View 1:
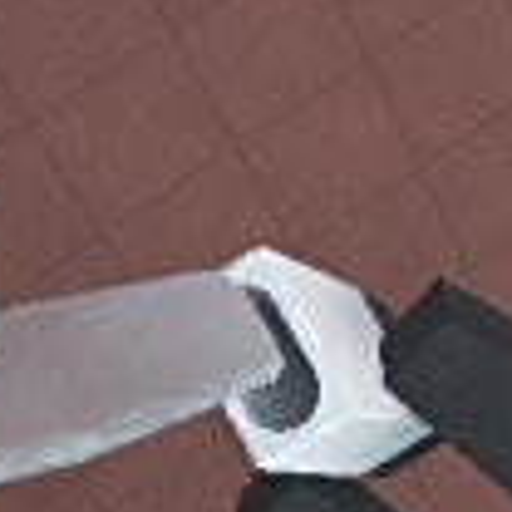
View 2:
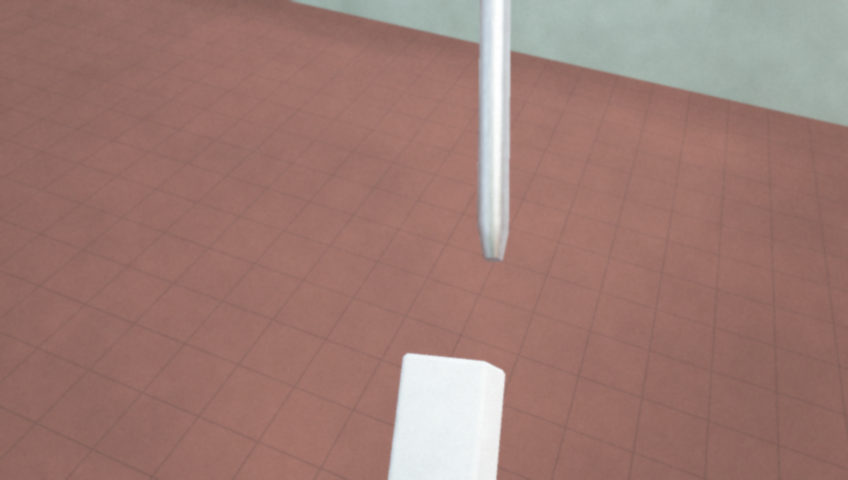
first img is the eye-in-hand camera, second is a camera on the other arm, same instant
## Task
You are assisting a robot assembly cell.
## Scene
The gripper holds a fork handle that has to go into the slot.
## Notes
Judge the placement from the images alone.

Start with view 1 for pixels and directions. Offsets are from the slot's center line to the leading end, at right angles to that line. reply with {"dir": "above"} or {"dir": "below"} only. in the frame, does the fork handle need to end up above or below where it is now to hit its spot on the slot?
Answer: {"dir": "below"}
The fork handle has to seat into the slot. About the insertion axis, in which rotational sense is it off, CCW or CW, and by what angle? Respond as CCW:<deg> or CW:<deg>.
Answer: CCW:2
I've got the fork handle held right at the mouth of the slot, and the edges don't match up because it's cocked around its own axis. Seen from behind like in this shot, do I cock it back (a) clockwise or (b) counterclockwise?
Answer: a
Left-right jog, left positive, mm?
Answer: 2 mm
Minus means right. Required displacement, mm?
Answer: 2 mm
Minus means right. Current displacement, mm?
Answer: -2 mm
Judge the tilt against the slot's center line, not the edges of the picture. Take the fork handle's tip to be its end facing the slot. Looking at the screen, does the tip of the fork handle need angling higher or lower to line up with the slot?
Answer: Lower
